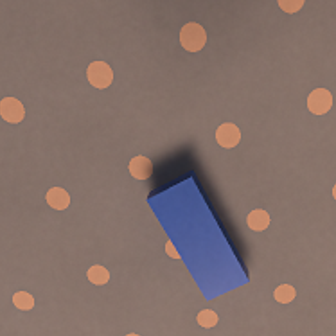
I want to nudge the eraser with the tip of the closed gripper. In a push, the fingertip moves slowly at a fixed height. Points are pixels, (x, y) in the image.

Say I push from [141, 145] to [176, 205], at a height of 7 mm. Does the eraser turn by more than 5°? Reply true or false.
false

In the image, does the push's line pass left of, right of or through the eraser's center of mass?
Through it

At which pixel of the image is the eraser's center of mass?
[200, 237]

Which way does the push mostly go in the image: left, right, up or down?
down
